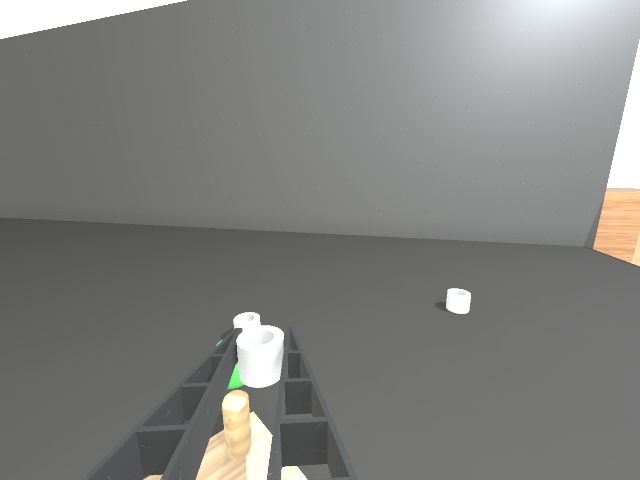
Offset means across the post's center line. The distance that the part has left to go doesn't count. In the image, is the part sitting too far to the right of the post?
Yes
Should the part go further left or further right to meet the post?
left
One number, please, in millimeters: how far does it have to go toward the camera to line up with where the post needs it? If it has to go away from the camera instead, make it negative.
+5.6 mm
